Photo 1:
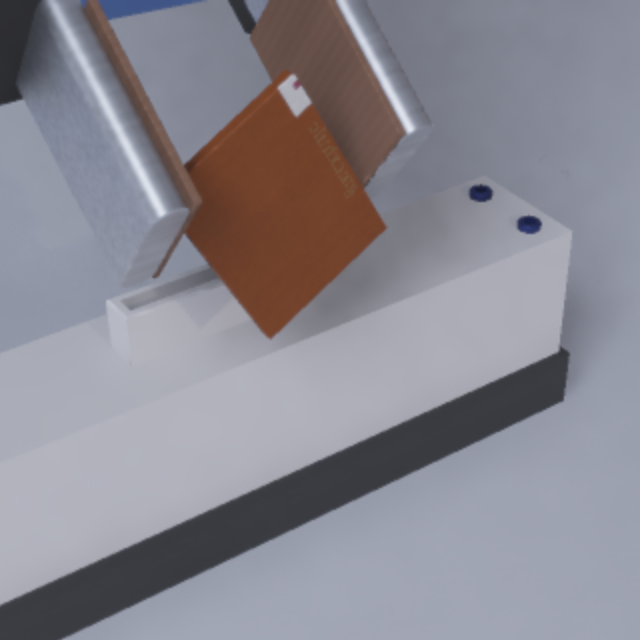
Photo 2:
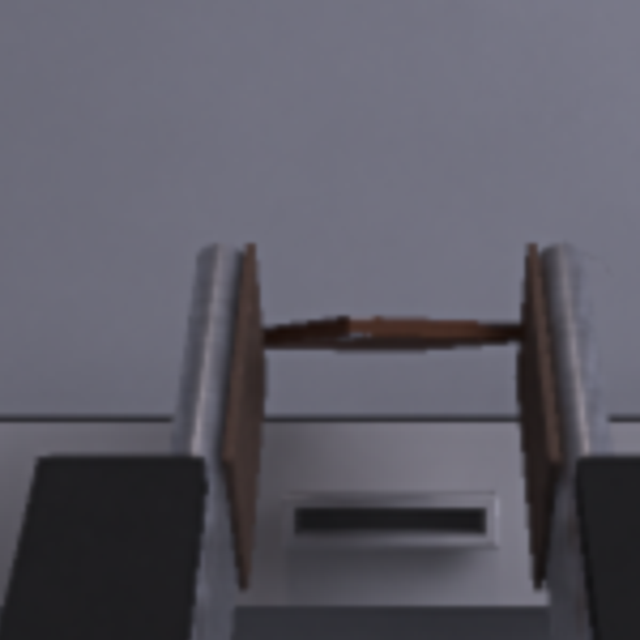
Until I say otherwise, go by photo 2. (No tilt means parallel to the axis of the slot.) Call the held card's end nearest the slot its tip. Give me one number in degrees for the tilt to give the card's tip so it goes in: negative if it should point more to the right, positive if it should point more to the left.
-29°
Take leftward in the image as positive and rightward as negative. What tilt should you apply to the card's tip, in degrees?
-29°
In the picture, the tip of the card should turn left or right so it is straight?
right
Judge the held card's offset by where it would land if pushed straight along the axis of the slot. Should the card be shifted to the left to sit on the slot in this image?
No
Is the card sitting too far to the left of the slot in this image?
Yes
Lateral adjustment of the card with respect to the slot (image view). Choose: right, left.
Right
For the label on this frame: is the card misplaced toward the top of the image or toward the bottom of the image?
Top
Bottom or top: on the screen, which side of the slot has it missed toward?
top
